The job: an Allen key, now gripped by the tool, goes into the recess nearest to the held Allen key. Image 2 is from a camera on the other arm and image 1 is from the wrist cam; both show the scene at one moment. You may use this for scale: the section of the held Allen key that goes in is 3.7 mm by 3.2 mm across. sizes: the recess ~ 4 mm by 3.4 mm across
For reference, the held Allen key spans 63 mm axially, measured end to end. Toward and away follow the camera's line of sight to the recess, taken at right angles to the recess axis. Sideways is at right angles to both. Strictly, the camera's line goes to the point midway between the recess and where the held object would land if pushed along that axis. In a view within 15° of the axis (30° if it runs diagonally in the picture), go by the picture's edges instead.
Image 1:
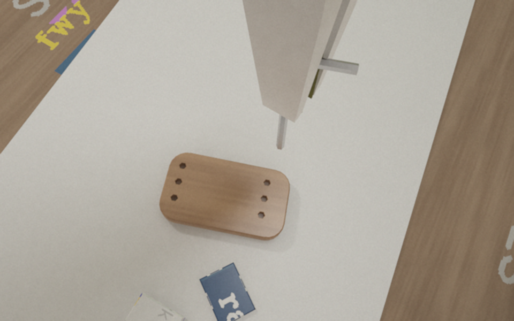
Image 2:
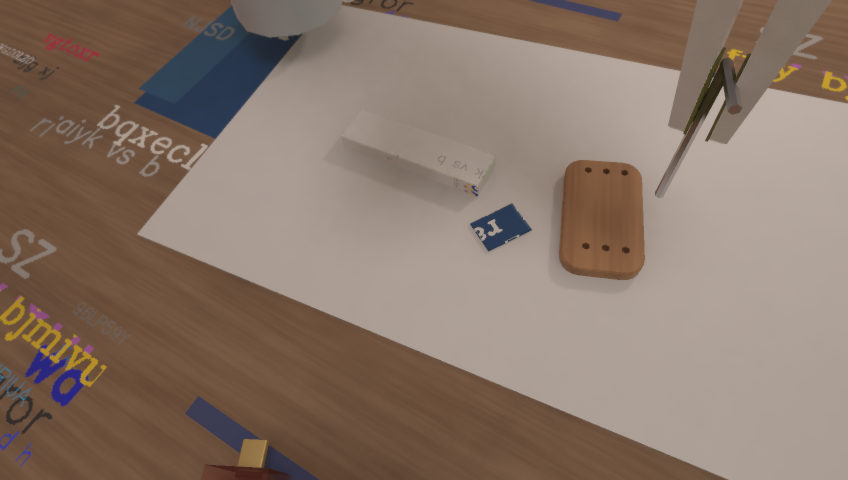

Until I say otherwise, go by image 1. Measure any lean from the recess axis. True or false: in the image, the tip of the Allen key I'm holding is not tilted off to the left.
True
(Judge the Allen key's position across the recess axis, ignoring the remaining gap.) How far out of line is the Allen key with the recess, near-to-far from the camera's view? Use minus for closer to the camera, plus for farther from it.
+2.4 mm
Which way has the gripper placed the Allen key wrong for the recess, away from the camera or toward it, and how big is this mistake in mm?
Away from the camera, 2.4 mm.
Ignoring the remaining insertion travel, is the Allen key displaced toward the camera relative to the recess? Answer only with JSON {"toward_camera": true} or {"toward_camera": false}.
{"toward_camera": false}
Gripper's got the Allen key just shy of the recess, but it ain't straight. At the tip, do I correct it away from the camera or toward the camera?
Away
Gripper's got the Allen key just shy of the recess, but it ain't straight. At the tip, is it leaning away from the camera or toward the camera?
Toward
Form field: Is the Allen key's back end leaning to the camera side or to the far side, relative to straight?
The back end leans 2° to the far side.
